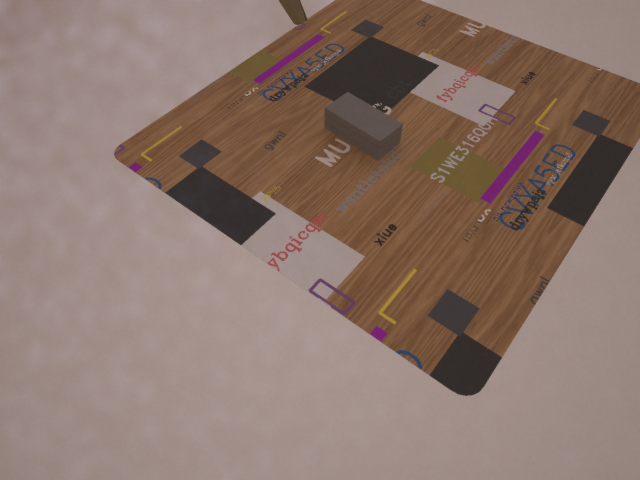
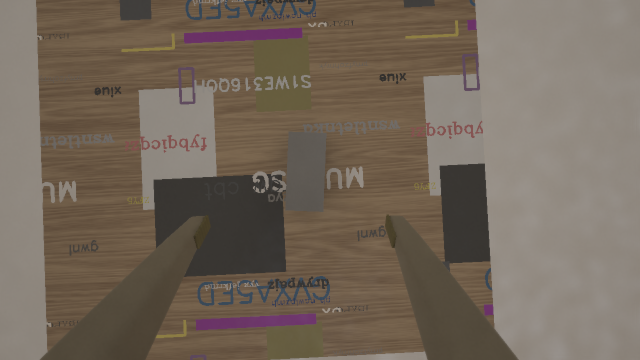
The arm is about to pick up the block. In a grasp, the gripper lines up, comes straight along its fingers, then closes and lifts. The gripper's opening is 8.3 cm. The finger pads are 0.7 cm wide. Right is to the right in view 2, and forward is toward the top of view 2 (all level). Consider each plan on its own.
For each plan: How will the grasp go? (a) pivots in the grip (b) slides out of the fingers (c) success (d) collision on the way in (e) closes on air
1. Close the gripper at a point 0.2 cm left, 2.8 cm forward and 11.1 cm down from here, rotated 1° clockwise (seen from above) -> c
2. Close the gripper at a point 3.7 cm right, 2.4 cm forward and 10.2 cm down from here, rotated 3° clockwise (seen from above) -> d
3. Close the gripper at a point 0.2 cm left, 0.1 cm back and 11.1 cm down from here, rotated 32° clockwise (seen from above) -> b
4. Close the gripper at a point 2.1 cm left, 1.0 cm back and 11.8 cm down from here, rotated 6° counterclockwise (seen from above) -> d
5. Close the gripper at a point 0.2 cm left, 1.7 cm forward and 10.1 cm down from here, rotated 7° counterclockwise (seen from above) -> c
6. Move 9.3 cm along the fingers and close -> e
